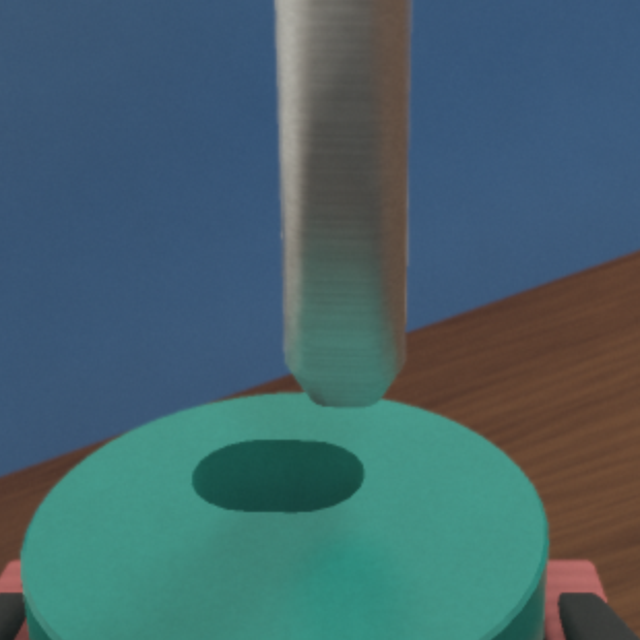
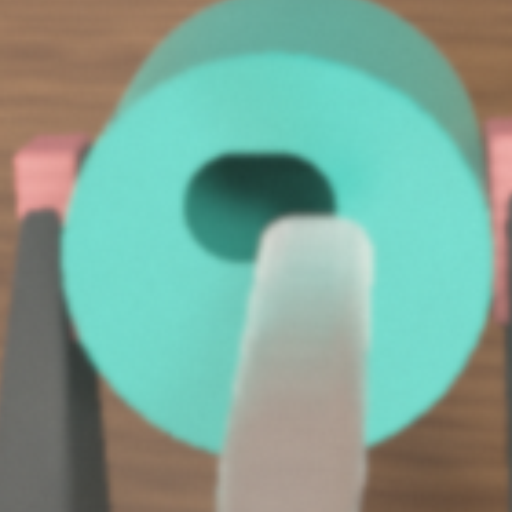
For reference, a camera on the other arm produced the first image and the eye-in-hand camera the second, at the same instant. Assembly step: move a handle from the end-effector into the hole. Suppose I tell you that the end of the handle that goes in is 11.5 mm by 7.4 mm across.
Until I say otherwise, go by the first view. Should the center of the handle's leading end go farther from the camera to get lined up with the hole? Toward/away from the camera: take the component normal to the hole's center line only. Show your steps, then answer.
The first view: leading end at (345, 395), hole at (278, 474)
The second view: leading end at (317, 238), hole at (259, 207)
Let g be the gap along the axis, d the offset away from the first view's camera, and s the offset to the right in the first view
s ≈ 6.7 mm
In the first view it looks 6.9 mm out along the axis: 0.85 g + 0.53 d - 0.02 s = 6.9
In the second view it looks 1.6 mm out along the axis: 0.32 g - 0.88 d - 0.34 s = 1.6
Solving: g = 9.0 mm, d = -1.1 mm
=> yes

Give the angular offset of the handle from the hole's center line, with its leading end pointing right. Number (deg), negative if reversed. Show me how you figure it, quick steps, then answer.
Leading end at (345, 395)
30 mm back along its center line: (343, 89)
If it were straight, that would be at (339, 87)
The difference has a component of 3.7 px right
At about 11.57 px/mm, that's 3.7 / 11.57 = 0.3 mm
Its tail end leans asin(0.3 / 30) = 1° that way, so its leading end points left
=> -1
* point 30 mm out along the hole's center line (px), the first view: (266, 185)
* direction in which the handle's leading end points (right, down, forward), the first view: [-0.01, 0.93, 0.36]
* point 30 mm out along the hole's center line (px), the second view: (234, 306)
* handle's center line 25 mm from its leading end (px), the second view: (307, 331)
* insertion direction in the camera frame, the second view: [0.02, -0.23, 0.97]
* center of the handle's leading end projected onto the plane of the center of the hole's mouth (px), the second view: (321, 211)
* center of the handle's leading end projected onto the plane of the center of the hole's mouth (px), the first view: (346, 477)
